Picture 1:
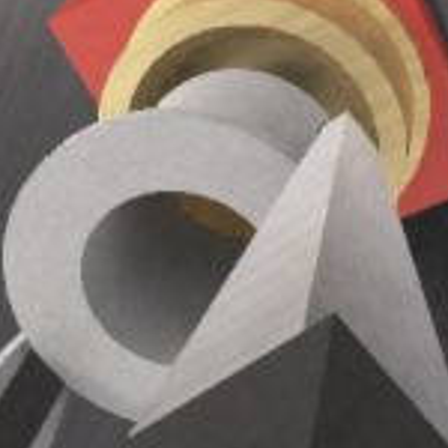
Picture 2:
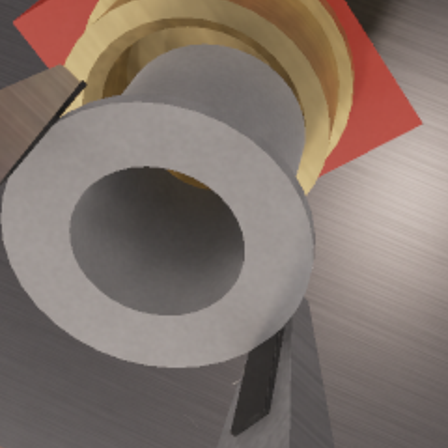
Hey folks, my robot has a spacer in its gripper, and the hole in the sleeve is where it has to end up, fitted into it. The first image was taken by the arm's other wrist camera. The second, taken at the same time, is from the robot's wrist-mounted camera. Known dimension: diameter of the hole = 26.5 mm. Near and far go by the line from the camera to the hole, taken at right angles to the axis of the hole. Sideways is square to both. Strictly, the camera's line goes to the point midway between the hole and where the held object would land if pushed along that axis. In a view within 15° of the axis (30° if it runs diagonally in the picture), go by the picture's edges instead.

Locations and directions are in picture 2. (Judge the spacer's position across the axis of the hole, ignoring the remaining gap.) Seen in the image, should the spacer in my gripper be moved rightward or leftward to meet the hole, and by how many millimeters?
Leftward, 2.8 mm

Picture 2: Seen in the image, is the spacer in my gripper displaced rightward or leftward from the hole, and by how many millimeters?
Rightward, 2.8 mm

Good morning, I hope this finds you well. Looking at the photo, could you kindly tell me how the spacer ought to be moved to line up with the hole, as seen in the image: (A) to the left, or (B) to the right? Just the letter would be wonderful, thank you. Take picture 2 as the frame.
A
